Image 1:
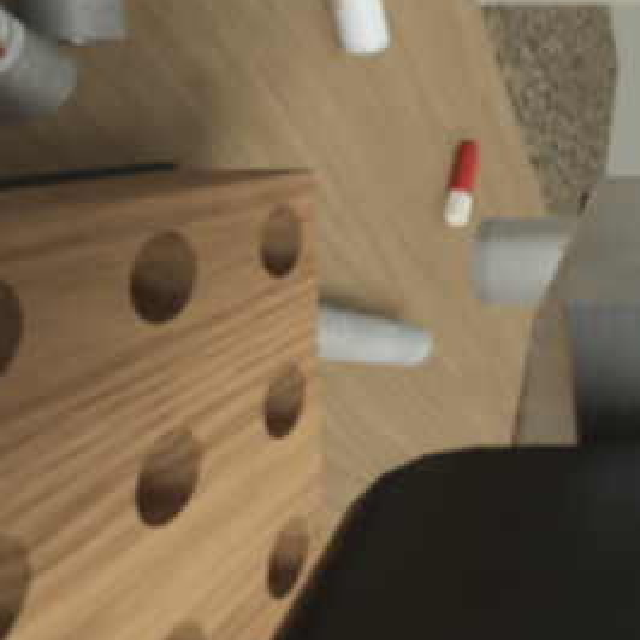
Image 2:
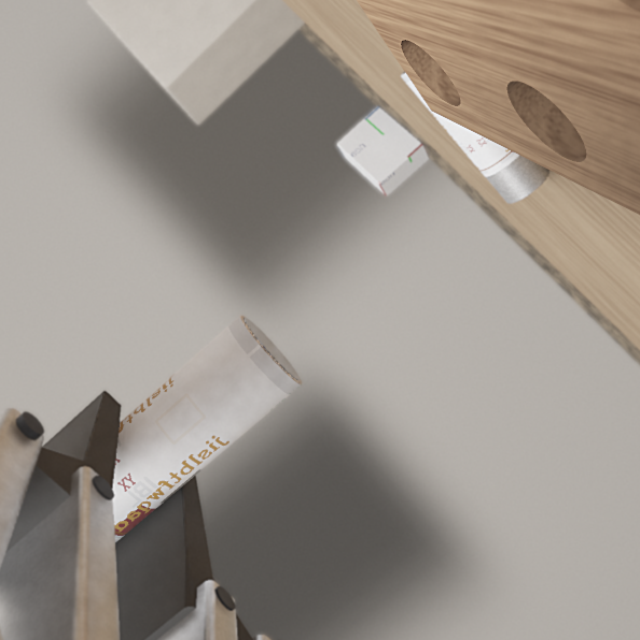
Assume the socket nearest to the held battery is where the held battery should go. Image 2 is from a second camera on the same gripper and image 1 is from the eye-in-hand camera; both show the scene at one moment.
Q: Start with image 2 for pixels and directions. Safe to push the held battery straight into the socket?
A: No. Shift the held battery 1.6 mm toward the bottom of the picture and 5.0 mm nearer to the camera. Then guide it straight in.
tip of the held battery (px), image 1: [484, 261]
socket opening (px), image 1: [165, 276]
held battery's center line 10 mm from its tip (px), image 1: [531, 260]
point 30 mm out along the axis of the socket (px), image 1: [314, 275]
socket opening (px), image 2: [545, 121]
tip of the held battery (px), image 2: [272, 348]
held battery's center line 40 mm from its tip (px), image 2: [126, 475]
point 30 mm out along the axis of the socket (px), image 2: [411, 238]
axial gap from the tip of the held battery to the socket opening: 62.8 mm
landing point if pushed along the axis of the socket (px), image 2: [532, 121]
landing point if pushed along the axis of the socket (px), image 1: [182, 263]
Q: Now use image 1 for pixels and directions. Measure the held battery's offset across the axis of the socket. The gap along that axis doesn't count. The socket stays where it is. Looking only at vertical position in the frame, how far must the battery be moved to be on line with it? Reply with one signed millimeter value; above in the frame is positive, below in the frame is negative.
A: -2.6 mm
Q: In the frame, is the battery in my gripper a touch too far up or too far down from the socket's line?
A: up
